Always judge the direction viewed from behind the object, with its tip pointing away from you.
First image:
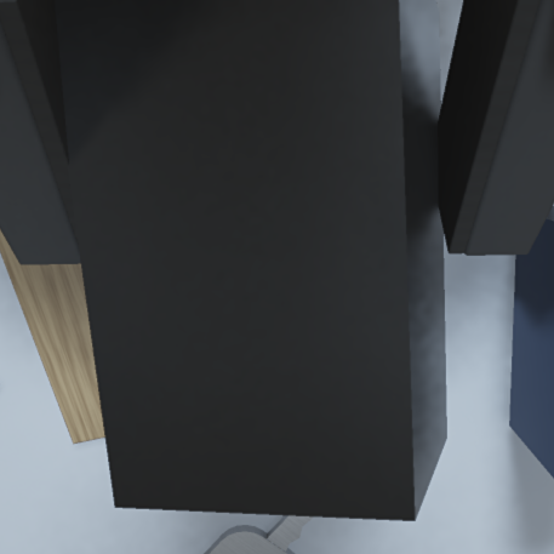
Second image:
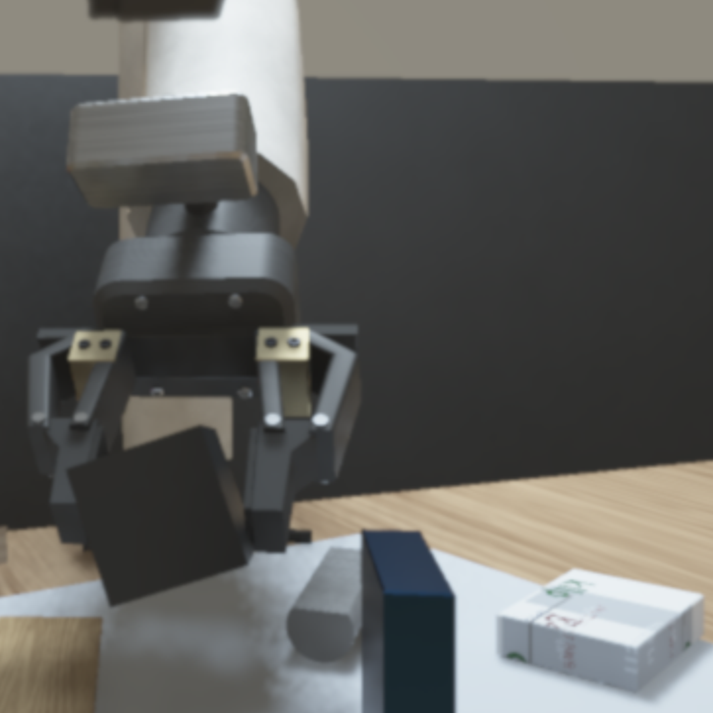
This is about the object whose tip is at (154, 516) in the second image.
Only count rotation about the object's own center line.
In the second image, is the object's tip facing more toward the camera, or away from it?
Toward
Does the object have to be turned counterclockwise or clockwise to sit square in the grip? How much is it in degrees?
Counterclockwise, 19°
